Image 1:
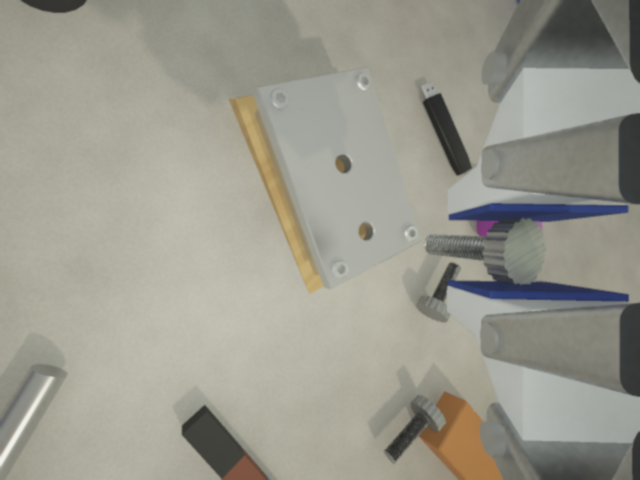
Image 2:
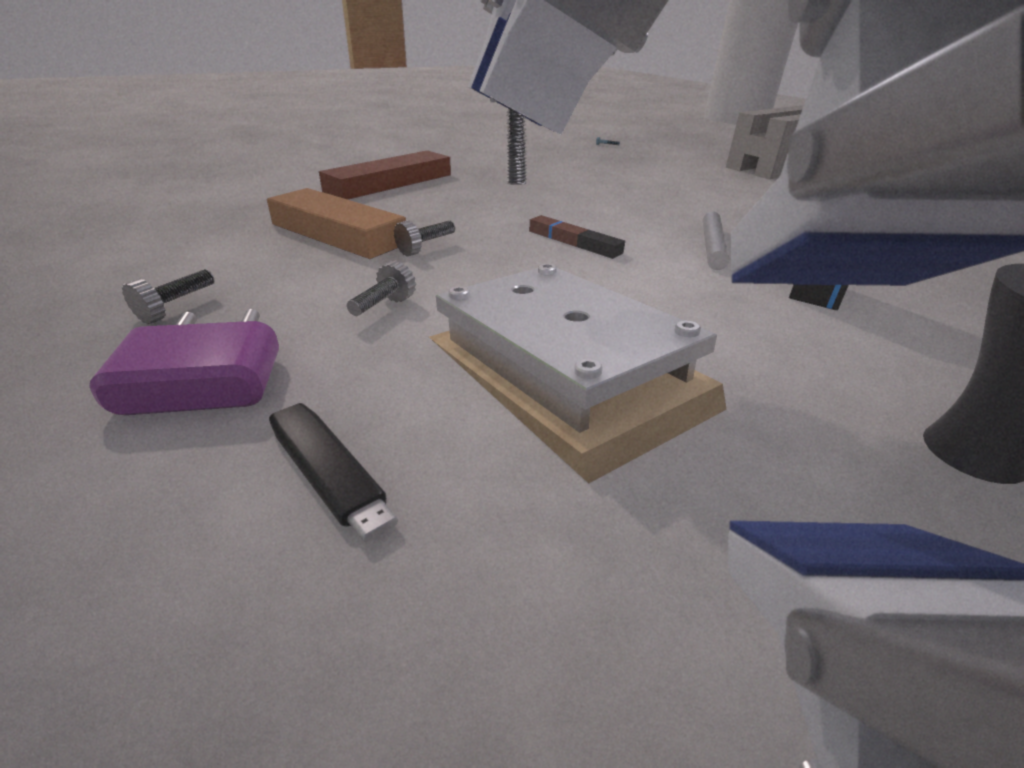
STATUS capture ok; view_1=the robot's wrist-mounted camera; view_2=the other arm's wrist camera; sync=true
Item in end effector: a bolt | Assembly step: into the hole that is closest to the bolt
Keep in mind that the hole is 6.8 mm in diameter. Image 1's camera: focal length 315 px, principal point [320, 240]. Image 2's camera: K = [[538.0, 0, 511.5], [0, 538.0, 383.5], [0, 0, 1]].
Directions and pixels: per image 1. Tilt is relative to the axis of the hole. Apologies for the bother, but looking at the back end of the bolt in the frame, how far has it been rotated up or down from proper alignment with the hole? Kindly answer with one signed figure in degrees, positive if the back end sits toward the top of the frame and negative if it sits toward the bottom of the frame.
-3.6°
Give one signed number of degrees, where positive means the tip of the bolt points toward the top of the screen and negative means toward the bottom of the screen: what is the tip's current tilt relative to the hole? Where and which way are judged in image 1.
3.6
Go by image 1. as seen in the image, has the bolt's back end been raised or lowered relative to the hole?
it's been lowered.
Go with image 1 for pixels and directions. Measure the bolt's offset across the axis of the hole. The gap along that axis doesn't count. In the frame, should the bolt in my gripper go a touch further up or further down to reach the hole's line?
up
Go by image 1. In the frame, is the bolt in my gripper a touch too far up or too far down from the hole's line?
down
